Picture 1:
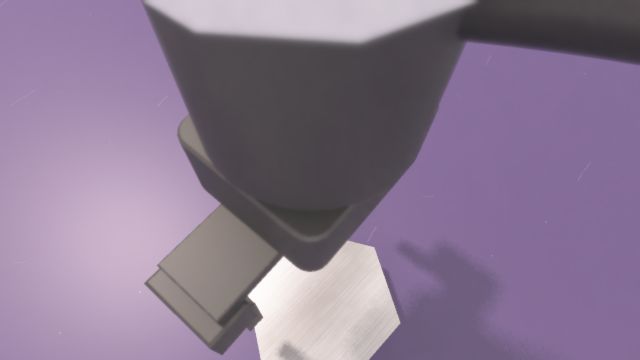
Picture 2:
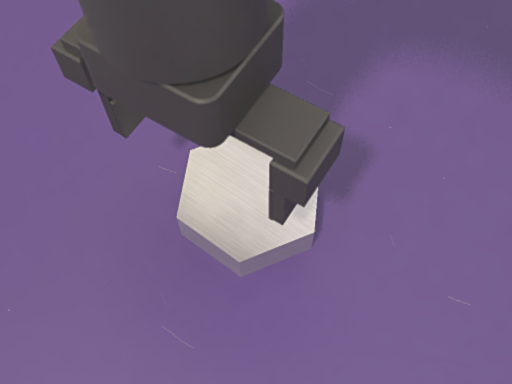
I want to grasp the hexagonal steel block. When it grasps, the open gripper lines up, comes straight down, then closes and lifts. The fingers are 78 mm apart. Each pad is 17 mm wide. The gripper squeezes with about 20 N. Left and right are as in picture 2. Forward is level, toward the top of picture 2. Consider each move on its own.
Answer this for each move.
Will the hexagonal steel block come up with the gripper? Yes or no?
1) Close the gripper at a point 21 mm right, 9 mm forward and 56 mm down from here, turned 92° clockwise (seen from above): Yes
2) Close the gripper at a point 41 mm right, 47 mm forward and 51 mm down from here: No
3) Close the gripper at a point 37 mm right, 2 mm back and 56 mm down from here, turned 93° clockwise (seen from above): Yes
